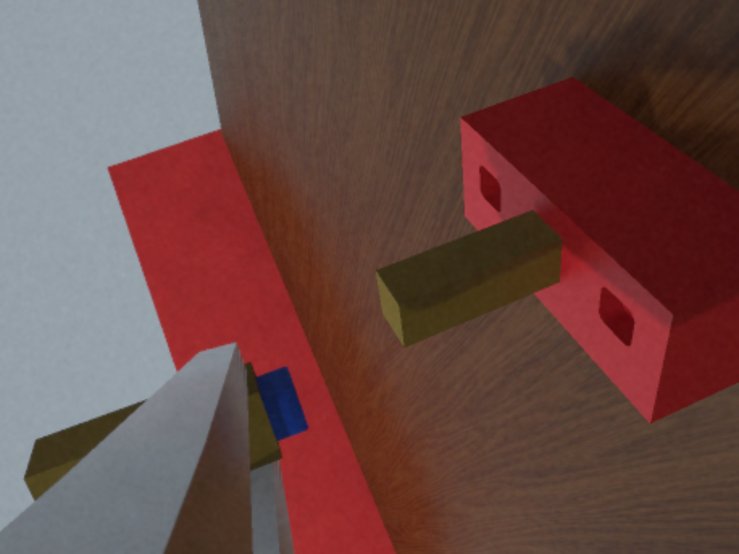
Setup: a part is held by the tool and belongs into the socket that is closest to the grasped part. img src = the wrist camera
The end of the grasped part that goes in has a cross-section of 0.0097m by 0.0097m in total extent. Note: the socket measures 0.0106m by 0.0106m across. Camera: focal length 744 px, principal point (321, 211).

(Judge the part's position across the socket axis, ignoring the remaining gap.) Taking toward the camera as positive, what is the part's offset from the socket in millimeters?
11.8 mm
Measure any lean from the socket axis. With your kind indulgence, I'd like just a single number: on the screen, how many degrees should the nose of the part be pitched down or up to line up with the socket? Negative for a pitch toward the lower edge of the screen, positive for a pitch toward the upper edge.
+2°
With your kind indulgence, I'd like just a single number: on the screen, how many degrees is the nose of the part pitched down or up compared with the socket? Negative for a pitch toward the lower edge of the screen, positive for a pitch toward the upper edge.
-2°
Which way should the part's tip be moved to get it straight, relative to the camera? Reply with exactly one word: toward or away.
away
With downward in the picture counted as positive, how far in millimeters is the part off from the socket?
-9.5 mm
